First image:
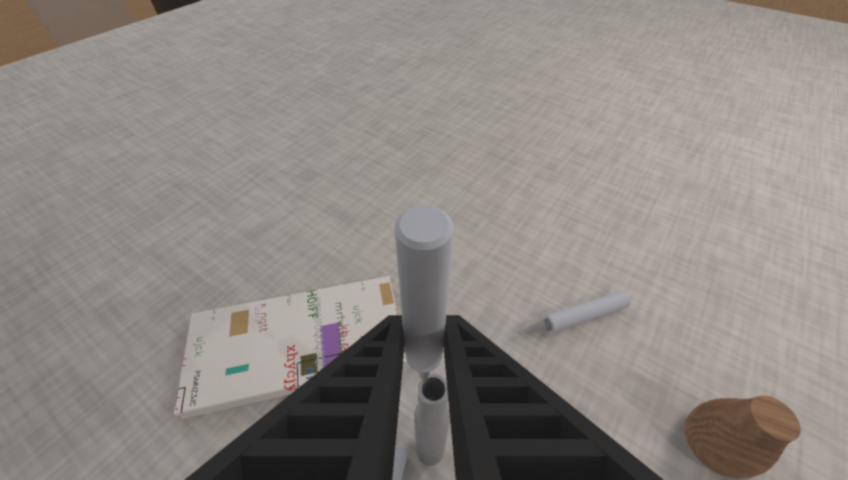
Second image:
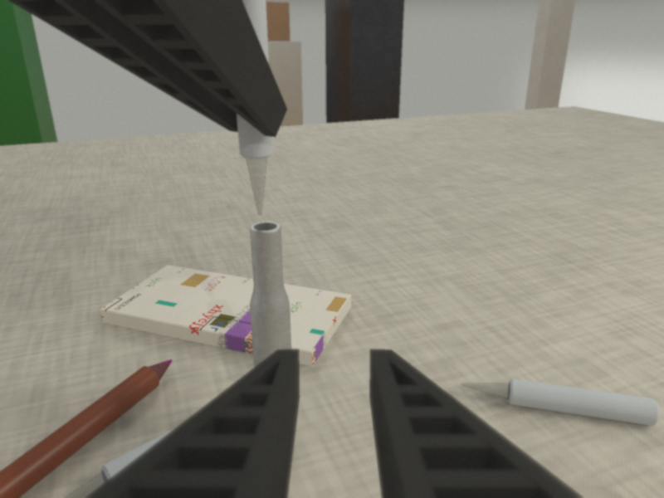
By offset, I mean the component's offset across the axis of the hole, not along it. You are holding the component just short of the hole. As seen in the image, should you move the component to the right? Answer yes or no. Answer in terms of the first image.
Yes
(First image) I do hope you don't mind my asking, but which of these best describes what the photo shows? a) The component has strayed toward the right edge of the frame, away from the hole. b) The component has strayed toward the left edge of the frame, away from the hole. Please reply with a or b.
b
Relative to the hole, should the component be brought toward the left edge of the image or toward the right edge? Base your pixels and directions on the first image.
It should be brought toward the right edge.
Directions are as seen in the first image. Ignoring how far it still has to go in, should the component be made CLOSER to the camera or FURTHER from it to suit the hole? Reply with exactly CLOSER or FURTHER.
CLOSER
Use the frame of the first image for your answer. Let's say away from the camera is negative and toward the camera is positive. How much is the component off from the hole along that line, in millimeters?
-1.2 mm
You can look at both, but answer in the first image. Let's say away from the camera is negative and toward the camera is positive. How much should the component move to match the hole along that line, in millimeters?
+1.2 mm
